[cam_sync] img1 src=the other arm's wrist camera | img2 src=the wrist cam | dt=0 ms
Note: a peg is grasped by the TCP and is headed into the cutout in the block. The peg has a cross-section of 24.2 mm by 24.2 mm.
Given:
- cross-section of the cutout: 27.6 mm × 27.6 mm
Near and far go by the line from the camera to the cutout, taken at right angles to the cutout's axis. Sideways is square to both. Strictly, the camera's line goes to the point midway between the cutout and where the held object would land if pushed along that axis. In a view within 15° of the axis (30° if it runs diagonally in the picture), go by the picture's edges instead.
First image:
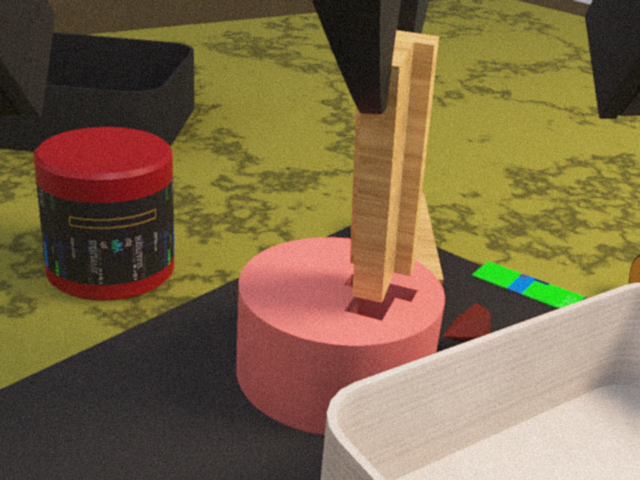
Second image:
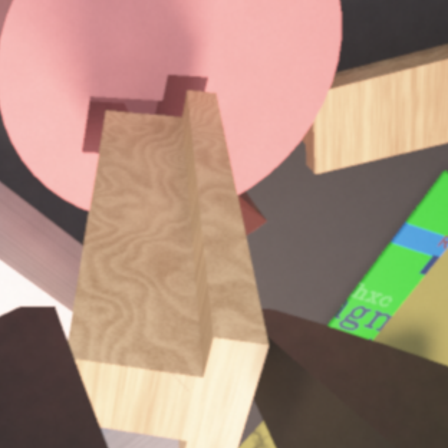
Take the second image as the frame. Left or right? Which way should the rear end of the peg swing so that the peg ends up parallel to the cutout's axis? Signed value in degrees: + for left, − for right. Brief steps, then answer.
Tip at (154, 137)
50 mm back along its center line: (153, 239)
If it were straight, that would be at (209, 243)
The difference has a component of 48.3 px left
At about 5.66 px/mm, that's 48.3 / 5.66 = 8.5 mm
Its rear end leans asin(8.5 / 50) = 10° that way, so its tip points right
Answer: -10
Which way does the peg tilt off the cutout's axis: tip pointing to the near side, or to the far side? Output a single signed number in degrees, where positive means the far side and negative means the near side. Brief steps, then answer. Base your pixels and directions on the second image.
Tip at (154, 137)
50 mm back along its center line: (153, 239)
If it were straight, that would be at (209, 243)
The difference has a component of 24.6 px to the near side
At about 4.56 px/mm, that's 24.6 / 4.56 = 5.4 mm
Its rear end leans asin(5.4 / 50) = 6° that way, so its tip points to the far side
Answer: 6
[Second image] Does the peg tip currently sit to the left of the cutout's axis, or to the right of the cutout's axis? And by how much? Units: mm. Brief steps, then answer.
Tip at (154, 137), cutout at (140, 128)
Gap along the axis ≈ 7.6 mm
Pushed straight in, it lands at (147, 126)
Its miss has a component of 7.4 px right
Scale that way ≈ 4.2 px/mm
Offset = 7.4 / 4.2 = 1.8 mm
Answer: Right, 1.8 mm
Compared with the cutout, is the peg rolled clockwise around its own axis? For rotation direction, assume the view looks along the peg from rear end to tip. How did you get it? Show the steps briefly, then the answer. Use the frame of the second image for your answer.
Across its tip, its midline runs from (103, 133) to (206, 142)
Matched to the cutout, that would run from (103, 131) to (205, 144)
So it's rolled about 2° counterclockwise
Answer: No
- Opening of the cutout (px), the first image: (374, 298)
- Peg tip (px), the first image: (375, 278)
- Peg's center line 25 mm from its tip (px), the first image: (379, 226)
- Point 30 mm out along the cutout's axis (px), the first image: (382, 228)
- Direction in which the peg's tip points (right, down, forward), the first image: [-0.01, 0.78, 0.63]
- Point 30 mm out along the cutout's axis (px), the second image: (166, 180)
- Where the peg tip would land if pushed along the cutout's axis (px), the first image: (373, 295)
